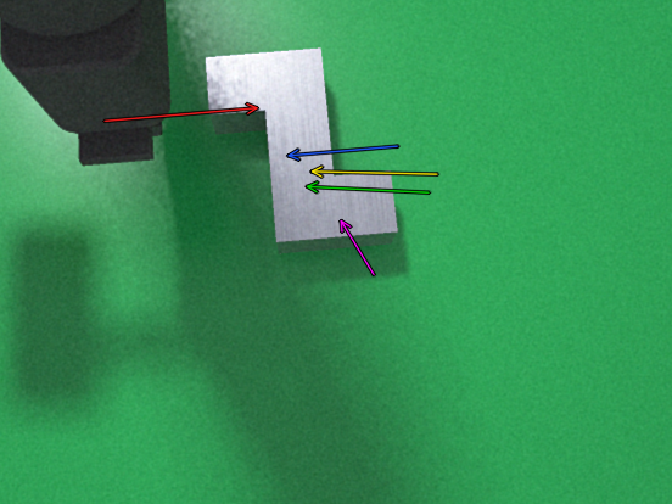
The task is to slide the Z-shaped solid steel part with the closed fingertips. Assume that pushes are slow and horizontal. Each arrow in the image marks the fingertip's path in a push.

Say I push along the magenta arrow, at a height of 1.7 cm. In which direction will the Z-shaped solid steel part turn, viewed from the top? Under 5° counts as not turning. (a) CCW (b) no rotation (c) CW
b
